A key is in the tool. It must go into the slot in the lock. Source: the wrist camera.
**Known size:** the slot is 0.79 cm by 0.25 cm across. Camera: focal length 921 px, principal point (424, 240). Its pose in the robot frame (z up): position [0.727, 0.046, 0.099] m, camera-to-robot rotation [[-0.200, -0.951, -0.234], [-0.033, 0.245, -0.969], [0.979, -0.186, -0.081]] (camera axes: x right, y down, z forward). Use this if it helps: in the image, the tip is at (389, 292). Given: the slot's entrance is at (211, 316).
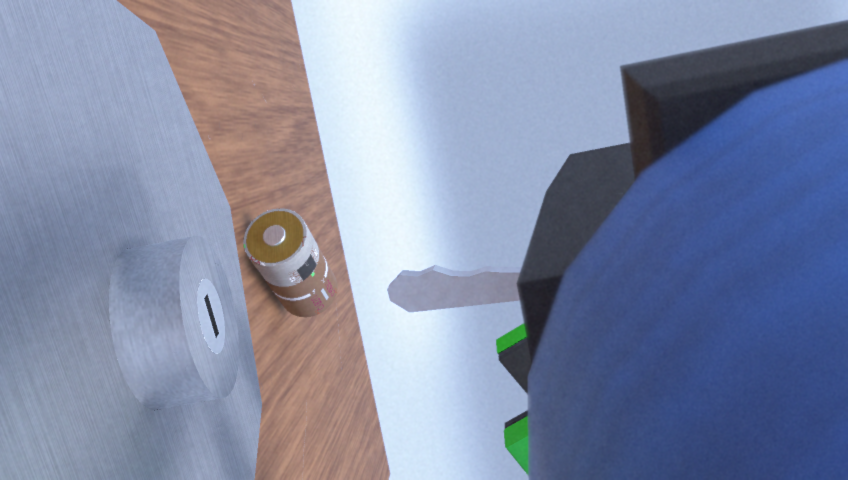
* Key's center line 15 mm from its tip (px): (472, 282)
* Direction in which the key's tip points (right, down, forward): [-0.96, 0.13, 0.26]
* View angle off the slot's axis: 72°
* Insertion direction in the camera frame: [-0.98, 0.19, 0.08]
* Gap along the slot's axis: 32.4 mm
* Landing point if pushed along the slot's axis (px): (213, 325)
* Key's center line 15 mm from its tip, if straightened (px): (473, 276)
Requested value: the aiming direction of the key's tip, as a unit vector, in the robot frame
[0.01, -0.19, -0.98]
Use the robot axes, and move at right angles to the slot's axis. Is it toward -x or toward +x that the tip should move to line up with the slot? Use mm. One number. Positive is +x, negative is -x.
1.7
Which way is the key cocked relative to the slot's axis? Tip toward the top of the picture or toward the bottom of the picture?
Up
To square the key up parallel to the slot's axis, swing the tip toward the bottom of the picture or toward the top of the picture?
Down
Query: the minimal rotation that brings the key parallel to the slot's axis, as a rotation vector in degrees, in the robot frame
[11, 1, 0]
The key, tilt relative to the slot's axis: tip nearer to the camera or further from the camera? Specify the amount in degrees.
10° further
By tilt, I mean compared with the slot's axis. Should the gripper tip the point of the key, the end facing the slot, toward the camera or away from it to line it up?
Toward the camera
